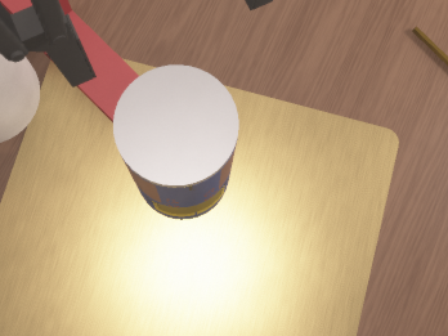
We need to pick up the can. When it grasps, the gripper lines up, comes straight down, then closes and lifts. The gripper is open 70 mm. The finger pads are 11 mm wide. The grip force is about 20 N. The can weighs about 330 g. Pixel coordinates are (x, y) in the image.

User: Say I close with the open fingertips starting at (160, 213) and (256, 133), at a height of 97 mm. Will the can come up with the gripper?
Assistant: No.
